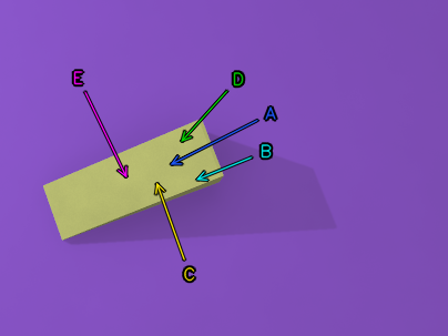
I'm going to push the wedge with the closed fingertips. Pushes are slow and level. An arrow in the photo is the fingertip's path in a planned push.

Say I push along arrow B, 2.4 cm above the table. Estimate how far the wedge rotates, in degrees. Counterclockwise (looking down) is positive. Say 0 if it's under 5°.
-9
